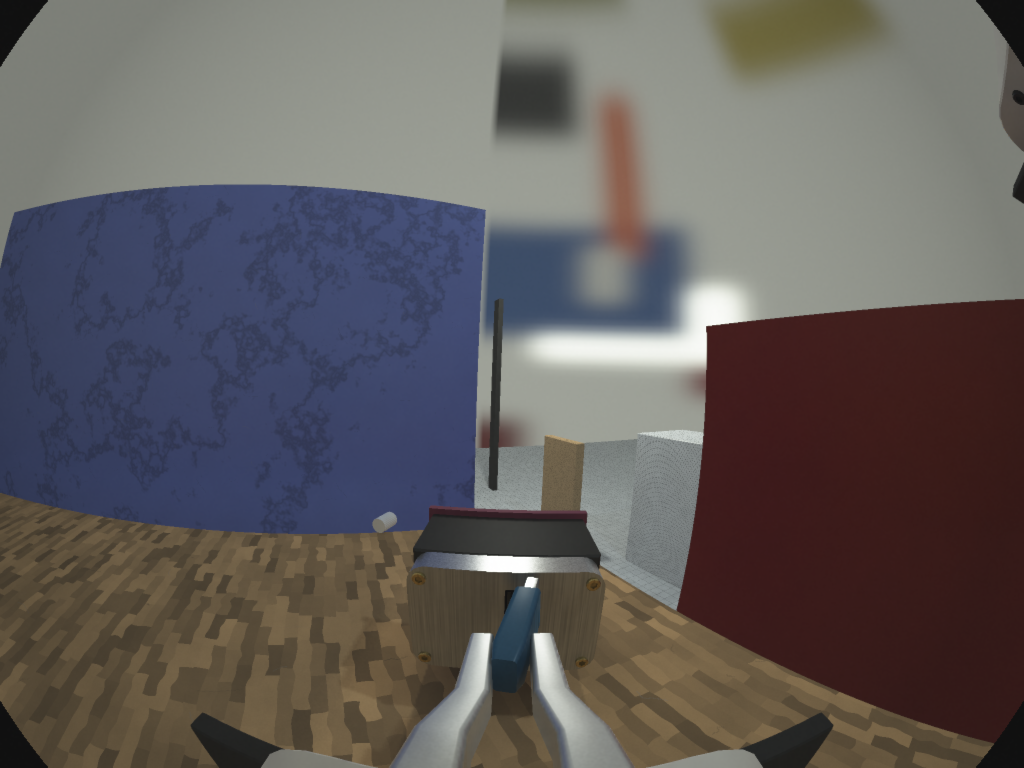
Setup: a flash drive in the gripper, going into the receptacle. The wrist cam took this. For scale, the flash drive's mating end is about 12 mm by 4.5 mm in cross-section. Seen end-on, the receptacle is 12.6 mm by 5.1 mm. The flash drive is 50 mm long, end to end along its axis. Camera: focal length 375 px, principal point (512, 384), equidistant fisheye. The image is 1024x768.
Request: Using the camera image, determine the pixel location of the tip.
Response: (532, 590)
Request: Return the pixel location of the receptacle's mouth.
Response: (510, 602)
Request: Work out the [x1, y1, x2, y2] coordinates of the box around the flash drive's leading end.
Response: [526, 576, 539, 603]
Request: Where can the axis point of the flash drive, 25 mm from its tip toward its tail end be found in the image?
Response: (521, 627)
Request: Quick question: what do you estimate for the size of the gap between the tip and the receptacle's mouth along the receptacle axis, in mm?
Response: 3.2
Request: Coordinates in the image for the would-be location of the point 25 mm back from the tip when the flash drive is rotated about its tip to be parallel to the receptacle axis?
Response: (536, 628)
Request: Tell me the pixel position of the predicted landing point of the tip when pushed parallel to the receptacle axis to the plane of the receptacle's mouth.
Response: (532, 586)
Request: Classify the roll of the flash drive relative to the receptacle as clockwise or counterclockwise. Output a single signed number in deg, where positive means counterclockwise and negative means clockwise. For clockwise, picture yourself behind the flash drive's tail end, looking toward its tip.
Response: 2
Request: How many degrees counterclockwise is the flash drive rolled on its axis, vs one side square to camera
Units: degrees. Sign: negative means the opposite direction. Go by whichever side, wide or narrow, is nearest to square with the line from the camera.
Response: 13
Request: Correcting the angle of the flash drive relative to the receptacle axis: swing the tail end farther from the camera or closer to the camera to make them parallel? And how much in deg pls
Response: 1° farther
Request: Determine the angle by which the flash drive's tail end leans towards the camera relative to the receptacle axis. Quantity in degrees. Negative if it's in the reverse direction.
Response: 1
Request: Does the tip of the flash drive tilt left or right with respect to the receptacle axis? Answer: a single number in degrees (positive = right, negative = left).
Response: 11
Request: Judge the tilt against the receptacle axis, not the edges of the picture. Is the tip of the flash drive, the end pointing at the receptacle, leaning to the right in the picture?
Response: Yes
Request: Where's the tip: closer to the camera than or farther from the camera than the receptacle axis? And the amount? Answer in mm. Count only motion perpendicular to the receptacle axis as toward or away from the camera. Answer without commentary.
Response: 7.5 mm closer
